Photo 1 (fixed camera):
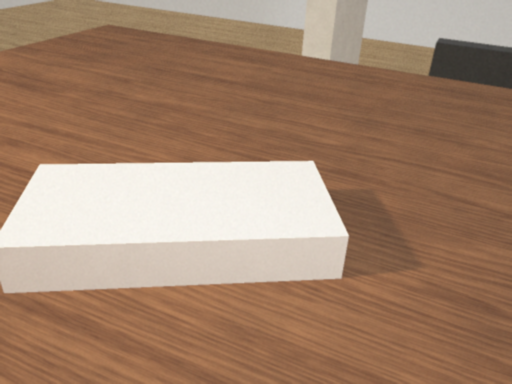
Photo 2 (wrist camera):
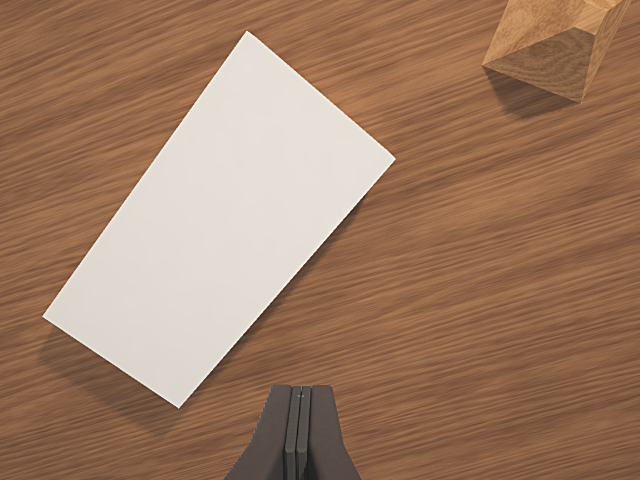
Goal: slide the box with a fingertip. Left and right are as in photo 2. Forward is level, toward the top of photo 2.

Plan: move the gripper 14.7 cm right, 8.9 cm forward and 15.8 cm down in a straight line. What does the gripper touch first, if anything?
Nothing
